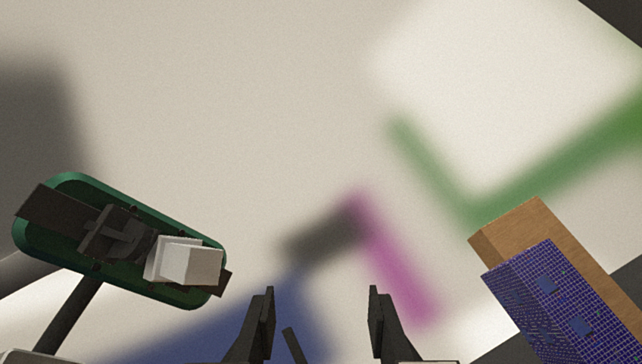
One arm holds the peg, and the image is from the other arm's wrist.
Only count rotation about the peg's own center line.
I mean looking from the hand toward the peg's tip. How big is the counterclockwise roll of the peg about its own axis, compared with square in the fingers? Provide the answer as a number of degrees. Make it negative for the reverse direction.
-19

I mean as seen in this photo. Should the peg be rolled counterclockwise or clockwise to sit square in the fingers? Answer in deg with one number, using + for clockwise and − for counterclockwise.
19

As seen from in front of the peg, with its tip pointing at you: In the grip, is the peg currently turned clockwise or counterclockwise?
Counterclockwise

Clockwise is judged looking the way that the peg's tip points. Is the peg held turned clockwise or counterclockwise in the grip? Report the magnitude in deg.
Clockwise, 19°
